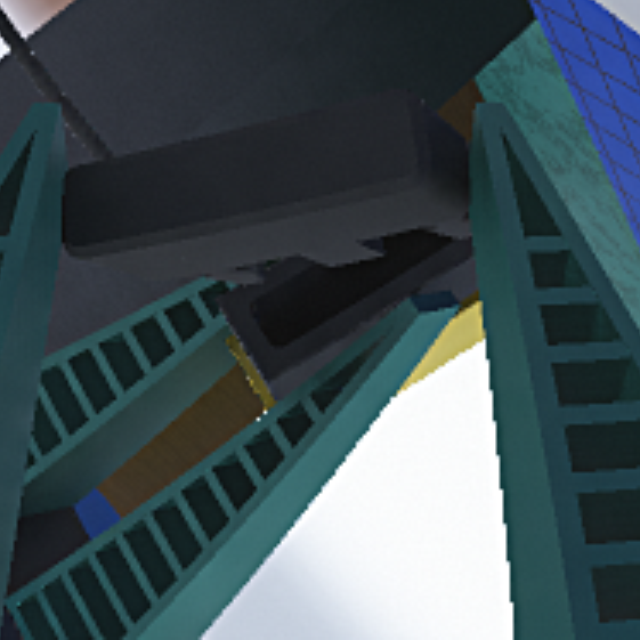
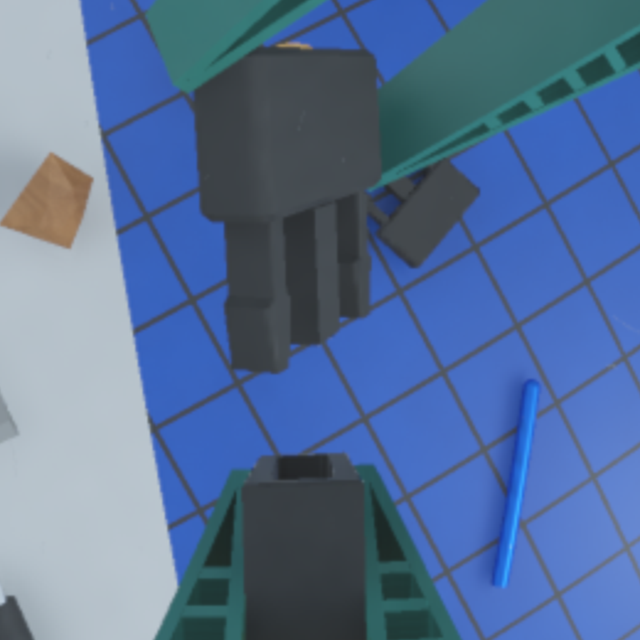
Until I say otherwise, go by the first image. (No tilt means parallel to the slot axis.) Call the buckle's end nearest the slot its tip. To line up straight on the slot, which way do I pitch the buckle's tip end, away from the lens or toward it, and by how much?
Toward the lens, 7°

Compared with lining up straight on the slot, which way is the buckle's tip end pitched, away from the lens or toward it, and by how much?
Away from the lens, 7°

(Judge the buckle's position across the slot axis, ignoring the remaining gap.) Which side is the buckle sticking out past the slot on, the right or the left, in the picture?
left

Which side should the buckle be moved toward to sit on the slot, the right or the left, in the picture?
right

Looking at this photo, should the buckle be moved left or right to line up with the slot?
It should be moved right.

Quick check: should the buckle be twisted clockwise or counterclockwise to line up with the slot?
counterclockwise

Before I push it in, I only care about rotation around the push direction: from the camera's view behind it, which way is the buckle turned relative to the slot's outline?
Clockwise

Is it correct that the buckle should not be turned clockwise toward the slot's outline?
Yes

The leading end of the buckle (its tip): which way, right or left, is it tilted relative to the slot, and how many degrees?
Right, 16°

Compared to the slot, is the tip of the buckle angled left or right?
Right.

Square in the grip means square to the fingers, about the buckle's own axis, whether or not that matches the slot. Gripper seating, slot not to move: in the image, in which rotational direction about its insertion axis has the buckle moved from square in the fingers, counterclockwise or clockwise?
Counterclockwise

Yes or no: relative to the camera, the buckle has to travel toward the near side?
No

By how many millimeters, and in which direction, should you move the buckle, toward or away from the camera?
2.0 mm away from the camera

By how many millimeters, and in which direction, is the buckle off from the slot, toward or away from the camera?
2.0 mm toward the camera
